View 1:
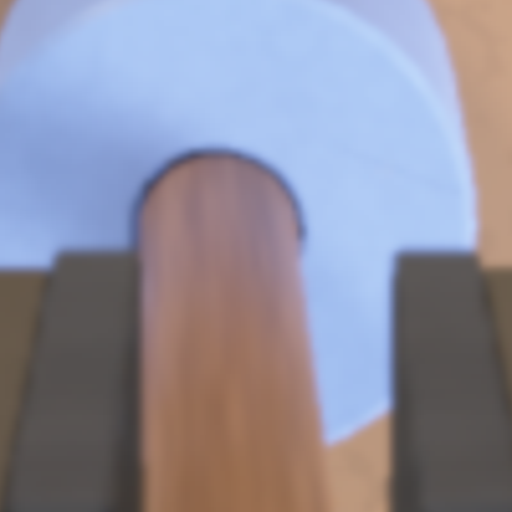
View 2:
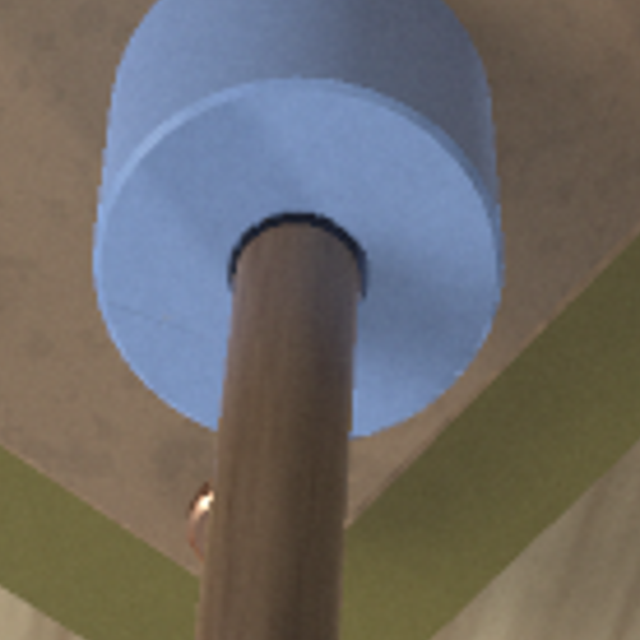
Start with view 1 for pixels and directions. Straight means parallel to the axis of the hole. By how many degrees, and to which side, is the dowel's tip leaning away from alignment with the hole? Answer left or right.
2 degrees, left
